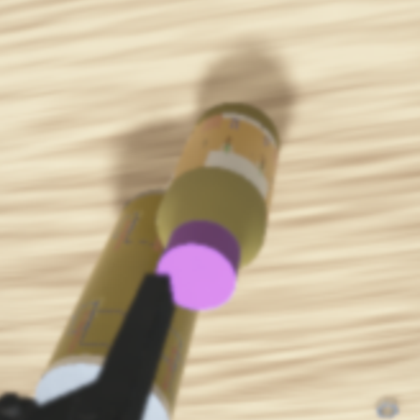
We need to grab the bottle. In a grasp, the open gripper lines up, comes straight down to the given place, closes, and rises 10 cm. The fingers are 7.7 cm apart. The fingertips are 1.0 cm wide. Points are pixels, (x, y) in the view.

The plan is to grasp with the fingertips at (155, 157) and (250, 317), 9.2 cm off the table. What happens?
It's held firmly, and lifts cleanly.
